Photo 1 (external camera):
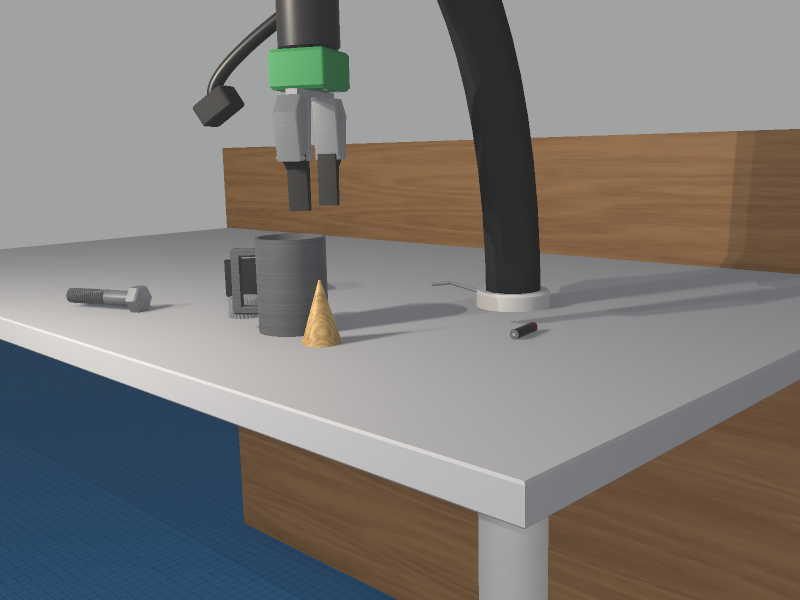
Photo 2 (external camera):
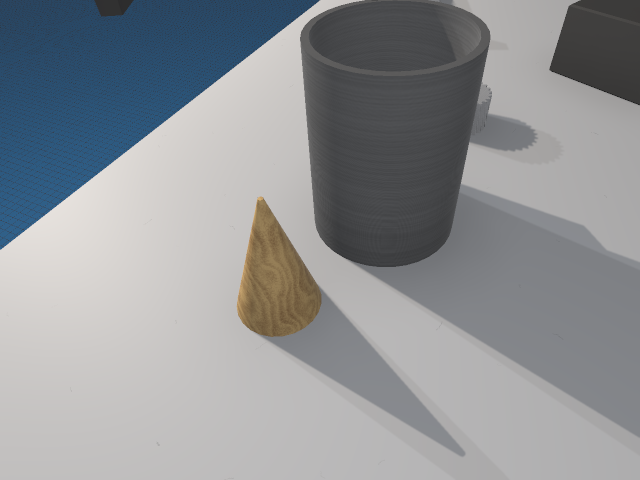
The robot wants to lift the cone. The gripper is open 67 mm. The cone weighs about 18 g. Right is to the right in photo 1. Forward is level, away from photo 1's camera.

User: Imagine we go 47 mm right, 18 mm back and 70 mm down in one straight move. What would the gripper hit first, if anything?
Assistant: Nothing
